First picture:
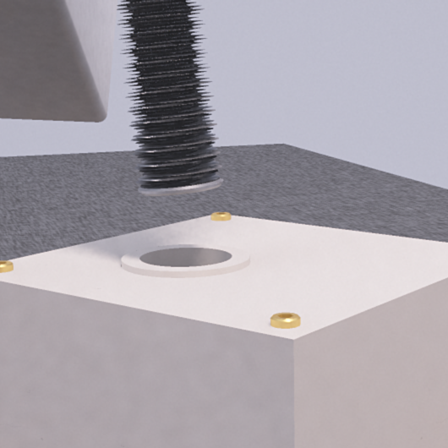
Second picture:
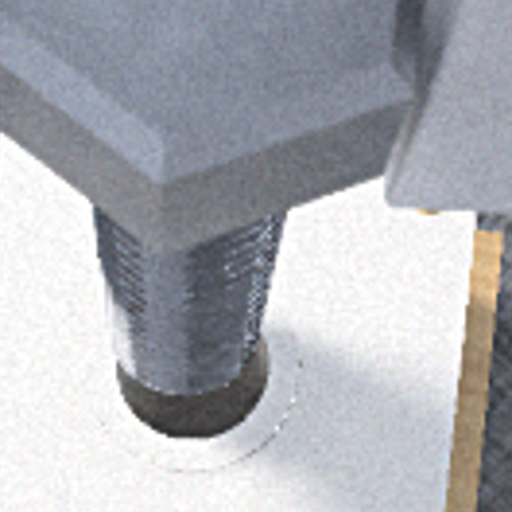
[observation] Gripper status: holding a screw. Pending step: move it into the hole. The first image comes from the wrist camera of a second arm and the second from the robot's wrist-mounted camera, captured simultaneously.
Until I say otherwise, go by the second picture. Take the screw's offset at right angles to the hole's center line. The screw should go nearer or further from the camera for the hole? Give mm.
Nearer, 0.9 mm.
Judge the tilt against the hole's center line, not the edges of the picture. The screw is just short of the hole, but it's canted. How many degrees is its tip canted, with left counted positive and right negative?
+5.3°
